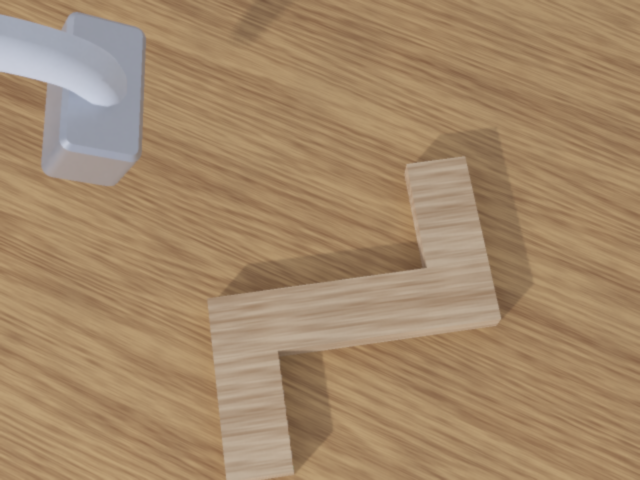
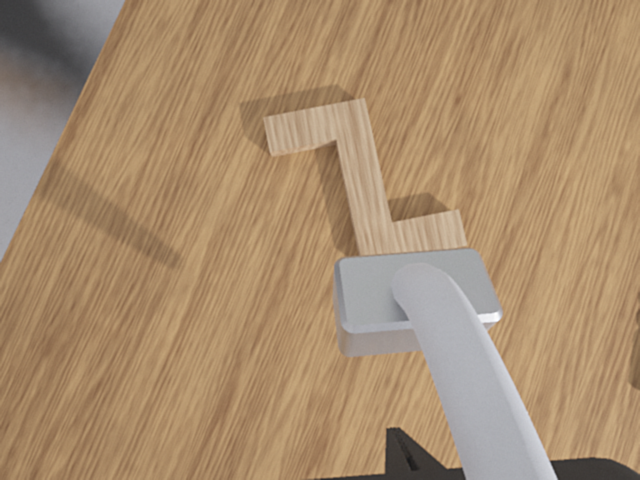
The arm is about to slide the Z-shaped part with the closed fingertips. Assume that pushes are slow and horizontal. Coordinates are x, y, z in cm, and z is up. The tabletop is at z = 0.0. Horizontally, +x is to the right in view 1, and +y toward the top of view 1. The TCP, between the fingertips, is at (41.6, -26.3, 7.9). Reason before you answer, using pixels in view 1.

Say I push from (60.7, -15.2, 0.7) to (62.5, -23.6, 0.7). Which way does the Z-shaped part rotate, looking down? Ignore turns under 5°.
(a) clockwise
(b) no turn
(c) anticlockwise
Center of mass: (353, 312)
Path: (402, 98) to (445, 252)
Looking along the push, its line passes 4.9 cm left of the center of mass.
Pushing on the left turns it clockwise.
Answer: a
